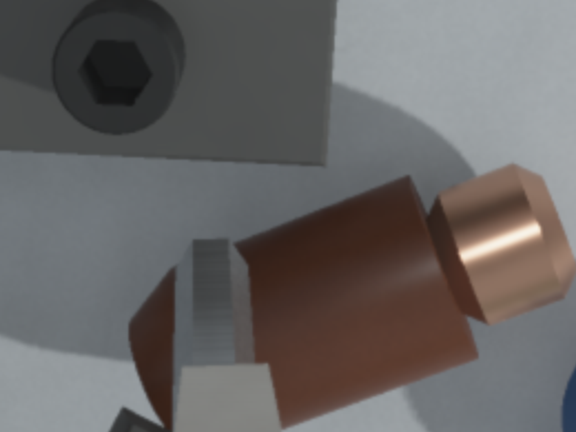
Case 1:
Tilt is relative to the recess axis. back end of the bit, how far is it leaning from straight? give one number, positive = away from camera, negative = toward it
+5°
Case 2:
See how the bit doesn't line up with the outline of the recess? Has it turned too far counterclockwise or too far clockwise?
counterclockwise
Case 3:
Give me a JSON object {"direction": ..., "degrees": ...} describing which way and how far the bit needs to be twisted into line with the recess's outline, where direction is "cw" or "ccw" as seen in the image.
{"direction": "cw", "degrees": 4}
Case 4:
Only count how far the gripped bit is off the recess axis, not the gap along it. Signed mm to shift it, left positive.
15.3 mm
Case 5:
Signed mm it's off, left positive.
-15.3 mm
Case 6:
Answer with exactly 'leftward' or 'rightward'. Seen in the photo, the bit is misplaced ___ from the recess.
rightward
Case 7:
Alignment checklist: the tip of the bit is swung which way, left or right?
left
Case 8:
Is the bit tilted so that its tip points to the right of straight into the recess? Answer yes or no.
no
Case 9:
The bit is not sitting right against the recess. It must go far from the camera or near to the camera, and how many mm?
Near to the camera, by 12.6 mm.
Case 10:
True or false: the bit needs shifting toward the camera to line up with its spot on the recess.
True
